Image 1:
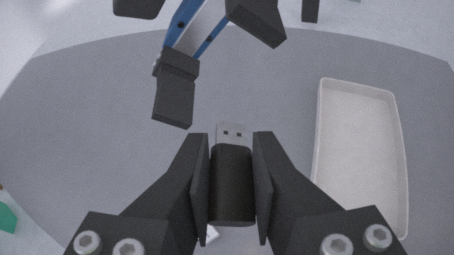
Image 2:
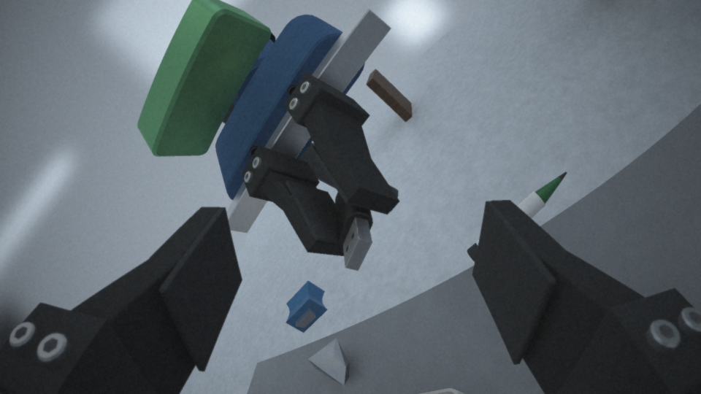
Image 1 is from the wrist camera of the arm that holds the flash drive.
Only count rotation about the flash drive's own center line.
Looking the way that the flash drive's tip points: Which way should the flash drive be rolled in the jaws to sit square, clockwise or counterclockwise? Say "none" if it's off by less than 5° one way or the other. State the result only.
Counterclockwise
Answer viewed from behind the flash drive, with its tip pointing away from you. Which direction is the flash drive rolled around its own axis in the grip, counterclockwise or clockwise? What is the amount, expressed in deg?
Clockwise, 16°
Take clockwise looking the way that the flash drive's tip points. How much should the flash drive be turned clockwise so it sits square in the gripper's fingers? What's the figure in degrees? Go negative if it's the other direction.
-16
